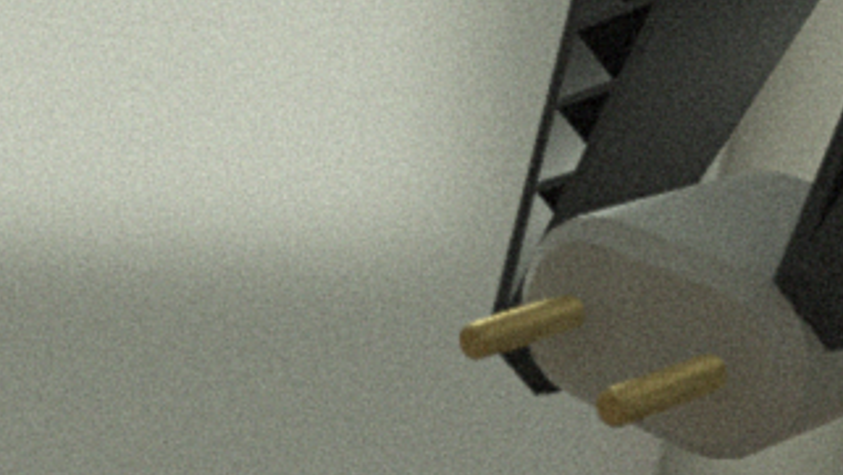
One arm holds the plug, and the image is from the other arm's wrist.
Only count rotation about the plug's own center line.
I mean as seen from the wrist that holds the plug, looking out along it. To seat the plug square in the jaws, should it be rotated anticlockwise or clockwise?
clockwise
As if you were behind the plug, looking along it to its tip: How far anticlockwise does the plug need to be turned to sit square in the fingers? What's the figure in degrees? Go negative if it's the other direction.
-31
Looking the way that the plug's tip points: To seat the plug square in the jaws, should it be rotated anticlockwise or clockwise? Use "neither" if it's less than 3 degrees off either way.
clockwise
